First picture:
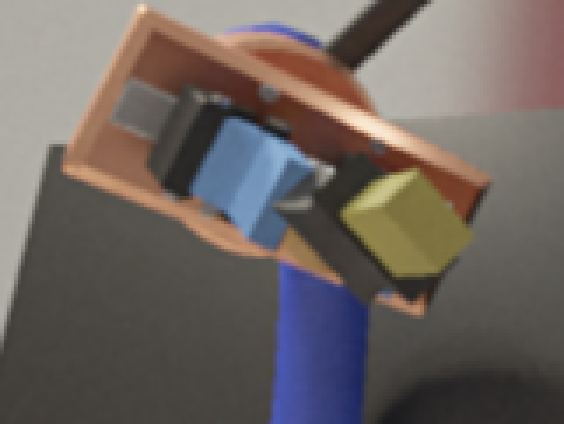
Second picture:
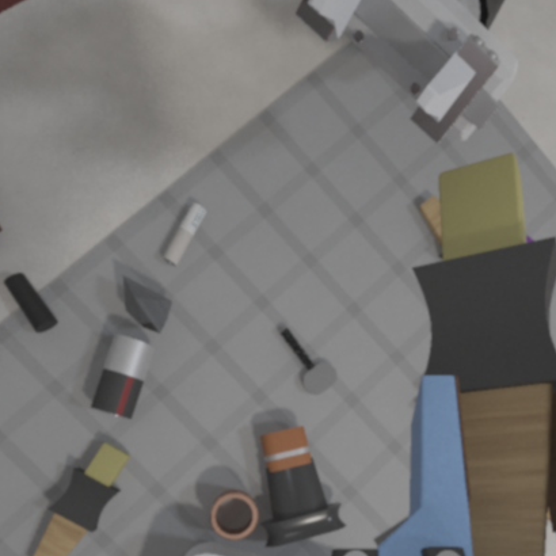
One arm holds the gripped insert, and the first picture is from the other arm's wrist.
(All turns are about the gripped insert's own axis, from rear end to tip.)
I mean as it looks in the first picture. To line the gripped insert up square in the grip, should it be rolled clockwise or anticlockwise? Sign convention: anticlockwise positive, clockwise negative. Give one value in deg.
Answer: 24
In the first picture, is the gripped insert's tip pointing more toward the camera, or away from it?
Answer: Toward
